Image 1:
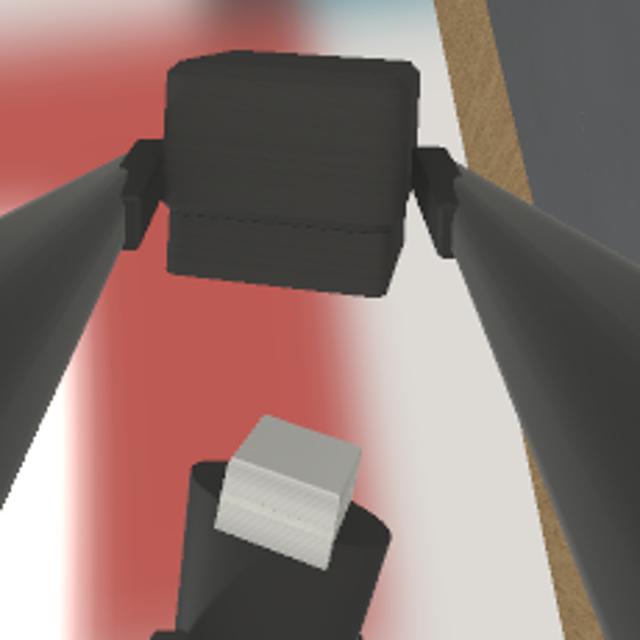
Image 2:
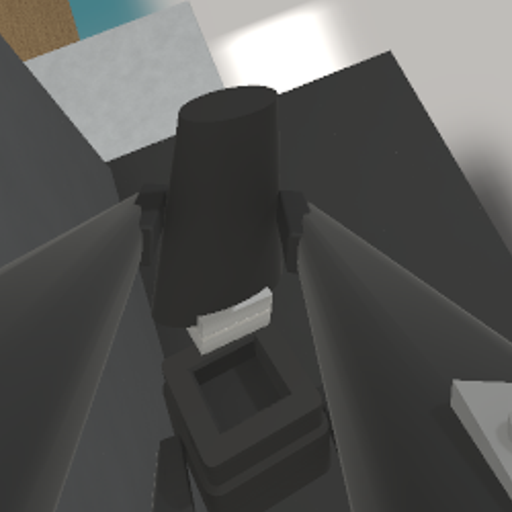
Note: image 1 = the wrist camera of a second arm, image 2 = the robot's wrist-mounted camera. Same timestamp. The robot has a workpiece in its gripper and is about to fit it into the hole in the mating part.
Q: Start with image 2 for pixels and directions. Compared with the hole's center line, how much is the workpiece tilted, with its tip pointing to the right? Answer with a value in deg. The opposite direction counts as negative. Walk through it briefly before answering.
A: Tip at x=217, y=312
50 mm back along its center line: x=226, y=154
If it were straight, that would be at x=189, y=159
The difference has a component of 37.3 px to the right
At about 4.7 px/mm, that's 37.3 / 4.7 = 7.9 mm
Its back end leans asin(7.9 / 50) = 9° that way, so its tip points to the left
=> -9
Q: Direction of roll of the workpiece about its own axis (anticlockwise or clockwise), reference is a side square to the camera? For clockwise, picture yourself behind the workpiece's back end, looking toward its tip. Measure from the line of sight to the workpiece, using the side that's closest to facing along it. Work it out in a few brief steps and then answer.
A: Across its tip, its midline runs from x=185, y=326 to x=248, y=299
Square to the camera, that would run from x=182, y=311 to x=253, y=314
So it's rolled about 31° anticlockwise
=> anticlockwise
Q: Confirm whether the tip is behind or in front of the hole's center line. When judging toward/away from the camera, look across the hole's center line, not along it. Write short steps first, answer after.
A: Image 2: tip at x=217, y=312, hole at x=238, y=381
Image 1: tip at x=299, y=451, hole at x=294, y=254
Let g be the gap along the axis, d the offset away from image 2's camera, and s the offset to the right in image 2
s ≈ -2.3 mm
In image 2 it looks 16.3 mm out along the axis: 0.55 g + 0.84 d + 0.01 s = 16.3
In image 1 it looks 31.6 mm out along the axis: 0.96 g - 0.28 d + 0.03 s = 31.6
Solving: g = 32.5 mm, d = -1.8 mm
=> in front
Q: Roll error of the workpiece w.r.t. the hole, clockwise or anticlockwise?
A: anticlockwise
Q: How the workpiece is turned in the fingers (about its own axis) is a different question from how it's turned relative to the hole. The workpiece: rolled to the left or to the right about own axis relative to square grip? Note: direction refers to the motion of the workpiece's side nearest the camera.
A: right
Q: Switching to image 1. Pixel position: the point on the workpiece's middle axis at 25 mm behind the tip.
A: x=268, y=600
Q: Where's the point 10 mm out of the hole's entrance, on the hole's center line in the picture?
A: x=291, y=313
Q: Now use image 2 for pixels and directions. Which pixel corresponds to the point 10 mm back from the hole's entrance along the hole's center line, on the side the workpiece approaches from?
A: x=234, y=359
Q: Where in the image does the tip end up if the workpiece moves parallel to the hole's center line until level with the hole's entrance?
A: x=231, y=389
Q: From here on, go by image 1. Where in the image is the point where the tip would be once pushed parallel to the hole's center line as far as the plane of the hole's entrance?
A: x=308, y=257
